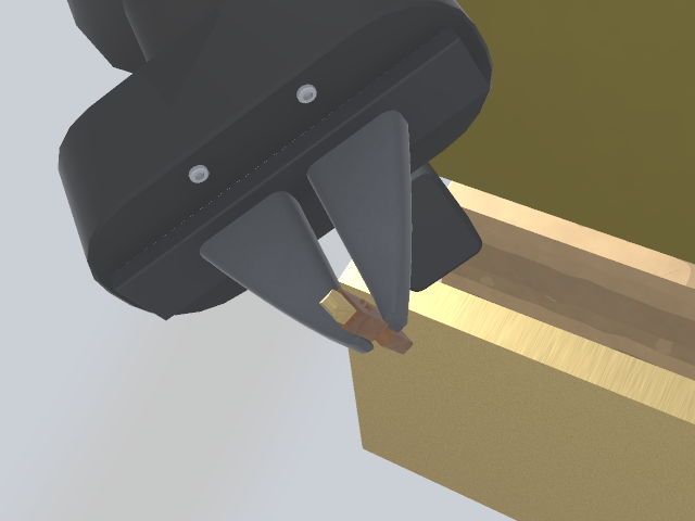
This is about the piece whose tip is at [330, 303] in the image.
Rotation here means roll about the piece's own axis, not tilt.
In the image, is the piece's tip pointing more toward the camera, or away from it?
toward
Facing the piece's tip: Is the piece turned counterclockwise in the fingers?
yes
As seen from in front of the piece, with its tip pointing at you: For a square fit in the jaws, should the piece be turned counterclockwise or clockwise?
clockwise
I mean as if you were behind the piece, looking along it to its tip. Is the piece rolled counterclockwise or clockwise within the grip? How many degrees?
clockwise, 12°
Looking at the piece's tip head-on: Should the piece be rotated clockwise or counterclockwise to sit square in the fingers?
clockwise
